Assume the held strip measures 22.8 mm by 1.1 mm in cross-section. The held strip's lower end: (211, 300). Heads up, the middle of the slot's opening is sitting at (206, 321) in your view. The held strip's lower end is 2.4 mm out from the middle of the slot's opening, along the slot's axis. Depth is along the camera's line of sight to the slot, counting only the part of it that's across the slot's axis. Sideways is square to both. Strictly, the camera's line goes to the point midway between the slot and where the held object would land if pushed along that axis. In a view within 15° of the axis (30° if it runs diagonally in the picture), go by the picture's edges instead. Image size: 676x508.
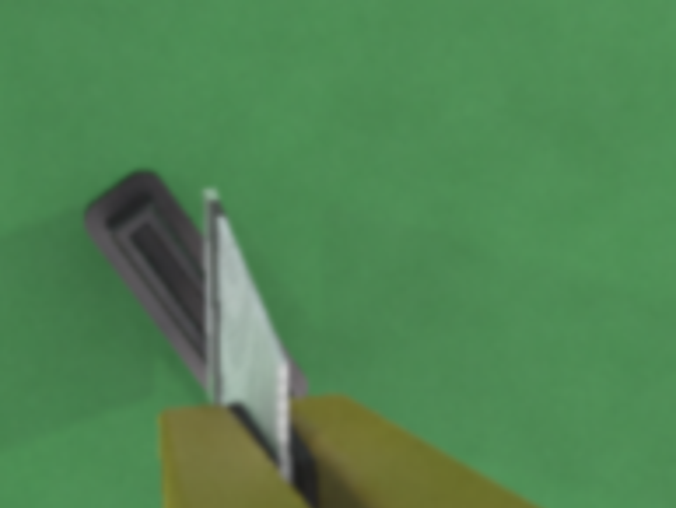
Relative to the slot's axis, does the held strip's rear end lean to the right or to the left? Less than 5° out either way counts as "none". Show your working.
Tip at (211, 300)
30 mm back along its center line: (252, 413)
If it were straight, that would be at (266, 404)
The difference has a component of 16.6 px to the left
At about 11.93 px/mm, that's 16.6 / 11.93 = 1.4 mm
Its rear end leans asin(1.4 / 30) = 3° that way, so its tip points to the right
So: none
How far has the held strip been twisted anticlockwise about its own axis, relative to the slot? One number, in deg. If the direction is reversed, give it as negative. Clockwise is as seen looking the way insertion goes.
-33
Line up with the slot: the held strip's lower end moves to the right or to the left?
Left
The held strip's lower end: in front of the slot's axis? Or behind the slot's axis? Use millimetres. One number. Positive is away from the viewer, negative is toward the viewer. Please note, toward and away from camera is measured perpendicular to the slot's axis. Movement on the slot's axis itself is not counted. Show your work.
Tip at (211, 300), slot at (206, 321)
Gap along the axis ≈ 2.4 mm
Pushed straight in, it lands at (208, 293)
Its miss has a component of 24.5 px toward the viewer
Scale that way ≈ 9.33 px/mm
Offset = 24.5 / 9.33 = 2.6 mm
So: -2.6
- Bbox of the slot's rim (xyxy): [131, 225, 278, 413]
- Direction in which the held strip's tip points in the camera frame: [0.00, -0.41, 0.91]
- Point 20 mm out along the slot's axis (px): (238, 388)
